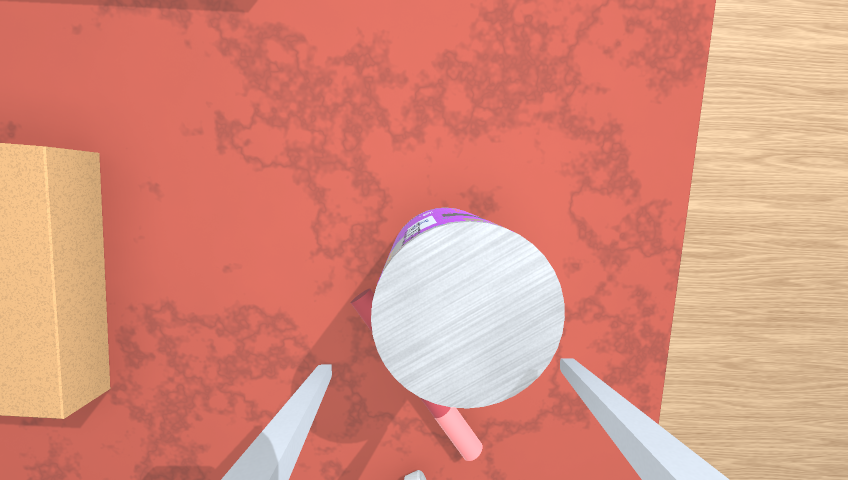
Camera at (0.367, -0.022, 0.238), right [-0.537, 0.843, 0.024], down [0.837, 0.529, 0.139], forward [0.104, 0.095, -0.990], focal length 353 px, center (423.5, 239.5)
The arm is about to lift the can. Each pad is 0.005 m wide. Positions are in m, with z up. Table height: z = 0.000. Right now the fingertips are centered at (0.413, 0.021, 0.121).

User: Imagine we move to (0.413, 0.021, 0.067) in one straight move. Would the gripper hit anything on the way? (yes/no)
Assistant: yes
